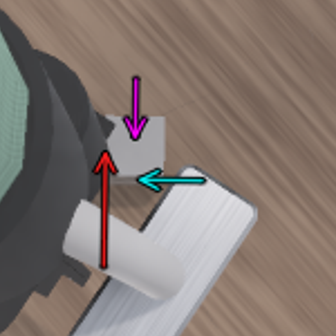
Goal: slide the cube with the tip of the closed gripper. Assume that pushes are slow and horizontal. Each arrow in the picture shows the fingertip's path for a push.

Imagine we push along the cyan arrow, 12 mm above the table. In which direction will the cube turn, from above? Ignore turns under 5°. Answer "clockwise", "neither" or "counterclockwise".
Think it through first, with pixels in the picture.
The push goes from (203, 180) to (140, 179).
In the picture, it goes mostly left.
The center of mass is at (134, 151).
The push's line passes below the center of mass.
Pushing left, below the center of mass, turns it clockwise.
Answer: clockwise
